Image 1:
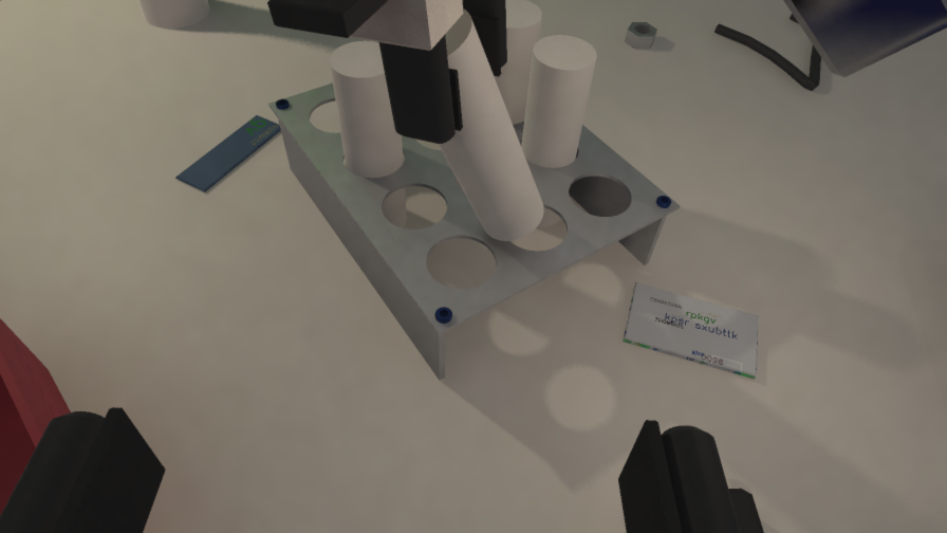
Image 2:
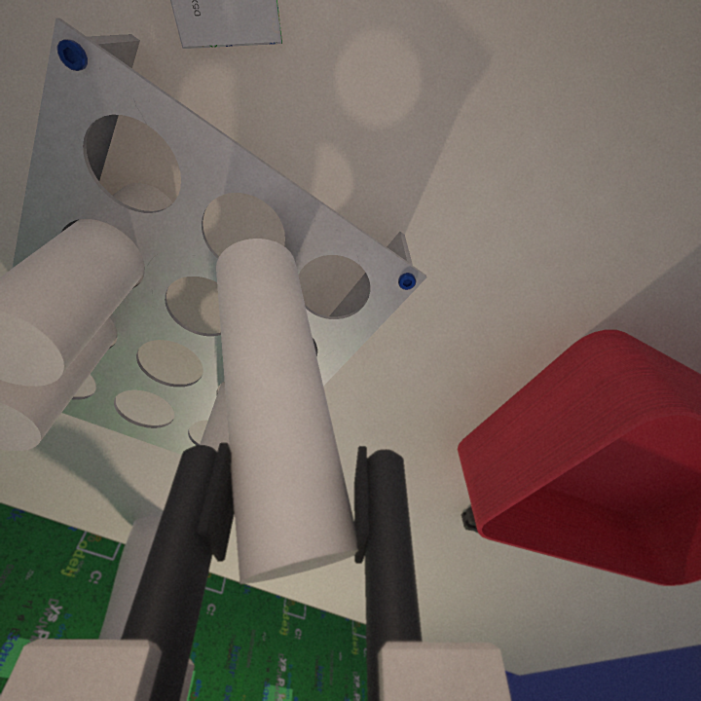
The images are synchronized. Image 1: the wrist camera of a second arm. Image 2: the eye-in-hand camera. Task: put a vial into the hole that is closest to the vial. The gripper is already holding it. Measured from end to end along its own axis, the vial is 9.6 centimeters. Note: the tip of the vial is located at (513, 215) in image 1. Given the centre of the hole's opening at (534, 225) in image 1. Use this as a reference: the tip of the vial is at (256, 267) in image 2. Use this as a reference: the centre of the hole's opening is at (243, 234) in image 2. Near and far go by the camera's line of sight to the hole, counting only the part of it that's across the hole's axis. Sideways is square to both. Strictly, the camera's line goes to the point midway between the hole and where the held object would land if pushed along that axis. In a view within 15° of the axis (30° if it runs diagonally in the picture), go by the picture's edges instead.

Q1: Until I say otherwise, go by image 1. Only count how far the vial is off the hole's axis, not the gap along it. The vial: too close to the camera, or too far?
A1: Too close
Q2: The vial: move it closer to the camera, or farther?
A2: Farther
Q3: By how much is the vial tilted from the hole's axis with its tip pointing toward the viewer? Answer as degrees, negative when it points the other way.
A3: -10
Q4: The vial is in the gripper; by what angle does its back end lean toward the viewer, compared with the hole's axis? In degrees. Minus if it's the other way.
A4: 10
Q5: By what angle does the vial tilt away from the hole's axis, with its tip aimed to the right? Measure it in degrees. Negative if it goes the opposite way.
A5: 19
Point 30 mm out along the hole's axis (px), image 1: (542, 174)
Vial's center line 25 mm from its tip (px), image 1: (496, 179)
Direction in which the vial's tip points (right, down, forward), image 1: [0.31, 0.52, 0.80]
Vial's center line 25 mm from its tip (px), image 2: (264, 322)
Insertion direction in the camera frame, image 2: [0.00, -0.65, 0.76]
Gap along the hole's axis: 0.0072 m
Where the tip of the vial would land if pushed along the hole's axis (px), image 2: (260, 258)
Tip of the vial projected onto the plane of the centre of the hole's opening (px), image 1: (511, 227)
